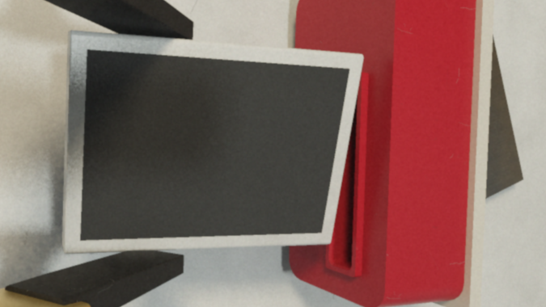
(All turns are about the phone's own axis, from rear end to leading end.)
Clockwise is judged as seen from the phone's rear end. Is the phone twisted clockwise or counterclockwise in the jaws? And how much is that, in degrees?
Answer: Clockwise, 12.1 deg
